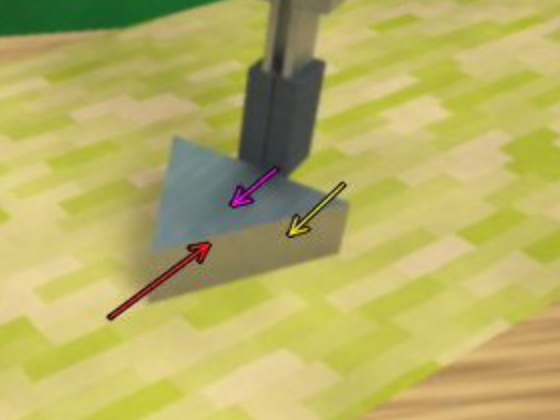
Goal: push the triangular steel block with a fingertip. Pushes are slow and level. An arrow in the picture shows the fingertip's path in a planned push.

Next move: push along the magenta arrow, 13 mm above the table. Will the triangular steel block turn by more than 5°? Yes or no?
No
